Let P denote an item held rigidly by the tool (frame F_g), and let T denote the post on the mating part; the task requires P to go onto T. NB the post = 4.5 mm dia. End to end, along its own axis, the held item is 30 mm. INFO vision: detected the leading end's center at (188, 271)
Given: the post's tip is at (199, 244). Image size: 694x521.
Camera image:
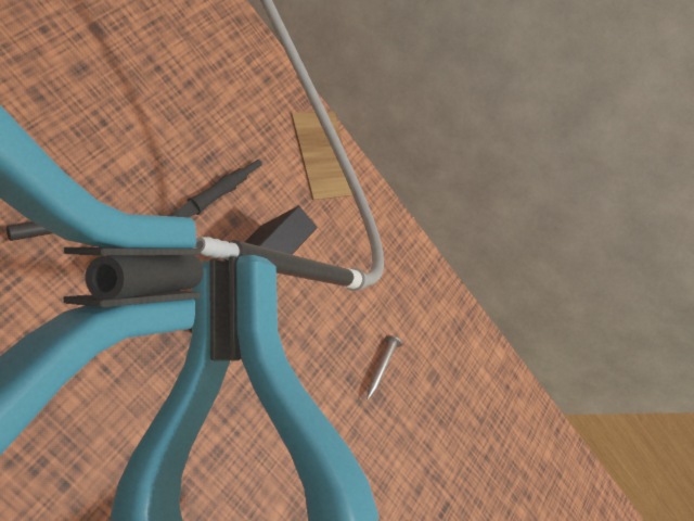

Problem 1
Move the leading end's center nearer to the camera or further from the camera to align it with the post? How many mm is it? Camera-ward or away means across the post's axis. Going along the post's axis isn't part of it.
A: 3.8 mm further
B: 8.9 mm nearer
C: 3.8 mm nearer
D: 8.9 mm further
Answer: A
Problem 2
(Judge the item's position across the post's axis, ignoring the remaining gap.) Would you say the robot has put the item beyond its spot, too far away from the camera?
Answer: No
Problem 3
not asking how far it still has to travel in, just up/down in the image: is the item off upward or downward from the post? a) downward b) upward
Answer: a
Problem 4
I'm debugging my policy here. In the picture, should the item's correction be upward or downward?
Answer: Upward
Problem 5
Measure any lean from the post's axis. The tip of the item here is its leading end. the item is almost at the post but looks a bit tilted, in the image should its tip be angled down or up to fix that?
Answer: its tip should be angled down.
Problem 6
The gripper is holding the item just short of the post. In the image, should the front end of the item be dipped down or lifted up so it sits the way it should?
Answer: down
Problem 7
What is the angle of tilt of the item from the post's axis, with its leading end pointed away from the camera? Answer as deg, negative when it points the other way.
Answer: 12
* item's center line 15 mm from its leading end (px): (150, 274)
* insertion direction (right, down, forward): [0.42, 0.12, 0.90]
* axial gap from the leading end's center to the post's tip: 6.6 mm
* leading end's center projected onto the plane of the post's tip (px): (206, 274)
